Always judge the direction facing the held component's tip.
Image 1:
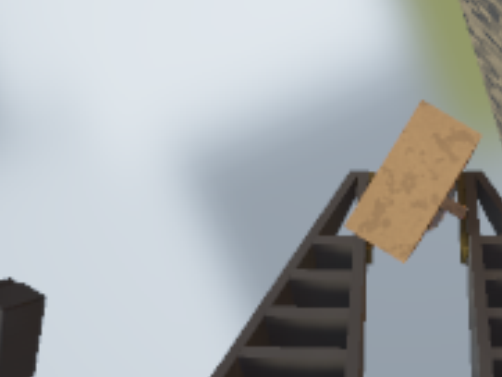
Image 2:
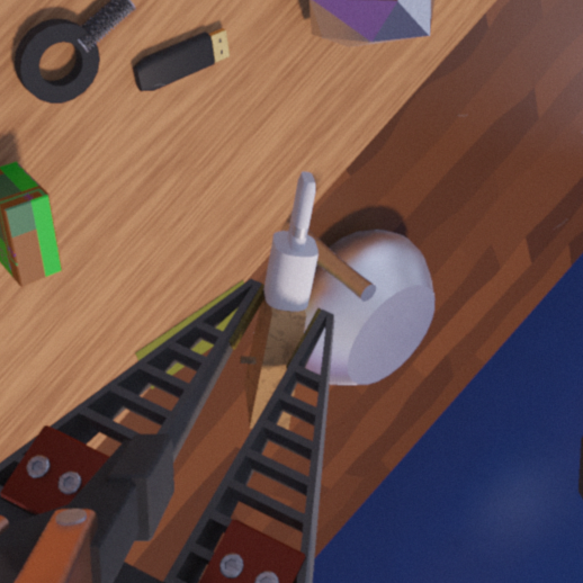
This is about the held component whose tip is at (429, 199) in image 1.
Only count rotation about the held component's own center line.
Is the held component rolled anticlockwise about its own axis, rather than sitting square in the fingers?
Yes

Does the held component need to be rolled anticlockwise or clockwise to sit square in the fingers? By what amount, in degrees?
31° clockwise
